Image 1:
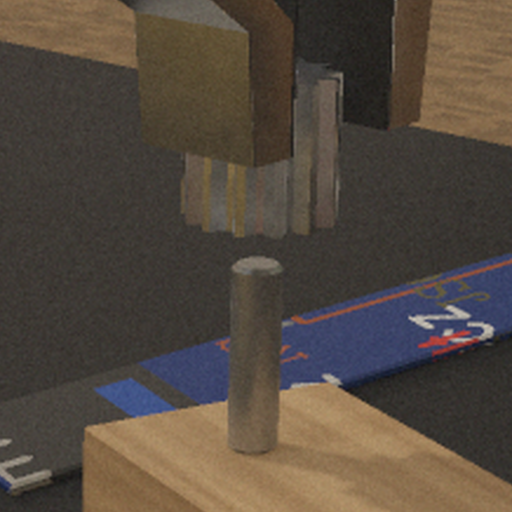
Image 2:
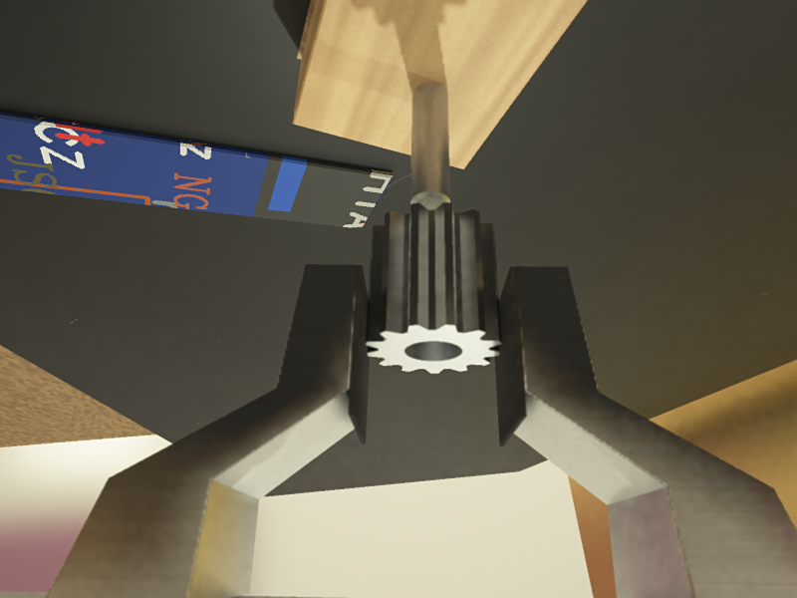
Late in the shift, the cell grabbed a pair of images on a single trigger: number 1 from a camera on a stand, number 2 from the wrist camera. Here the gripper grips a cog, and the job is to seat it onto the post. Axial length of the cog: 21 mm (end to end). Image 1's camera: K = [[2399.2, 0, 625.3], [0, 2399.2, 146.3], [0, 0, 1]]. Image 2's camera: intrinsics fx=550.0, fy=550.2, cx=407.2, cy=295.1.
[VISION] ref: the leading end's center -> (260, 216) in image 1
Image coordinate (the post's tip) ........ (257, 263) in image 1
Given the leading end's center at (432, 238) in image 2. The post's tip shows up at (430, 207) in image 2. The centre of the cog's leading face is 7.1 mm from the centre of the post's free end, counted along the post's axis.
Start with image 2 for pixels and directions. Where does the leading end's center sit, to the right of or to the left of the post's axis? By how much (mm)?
0 mm
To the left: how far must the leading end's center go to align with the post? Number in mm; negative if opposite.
0
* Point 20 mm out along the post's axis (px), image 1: (261, 128)
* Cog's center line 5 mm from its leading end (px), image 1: (261, 183)
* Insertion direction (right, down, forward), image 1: [-0.06, 0.97, 0.24]
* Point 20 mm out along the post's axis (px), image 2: (430, 304)
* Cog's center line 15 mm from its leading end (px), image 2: (433, 315)
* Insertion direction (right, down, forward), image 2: [0.02, -0.90, 0.44]
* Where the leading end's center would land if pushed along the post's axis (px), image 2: (432, 205)
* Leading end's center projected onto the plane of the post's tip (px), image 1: (258, 264)
